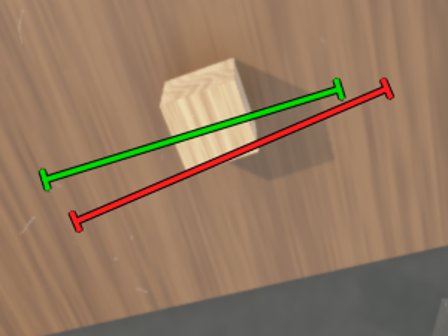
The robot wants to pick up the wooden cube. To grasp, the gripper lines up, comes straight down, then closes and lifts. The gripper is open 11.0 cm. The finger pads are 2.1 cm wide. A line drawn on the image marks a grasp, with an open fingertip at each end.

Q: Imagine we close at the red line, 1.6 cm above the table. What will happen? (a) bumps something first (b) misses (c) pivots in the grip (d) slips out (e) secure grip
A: e
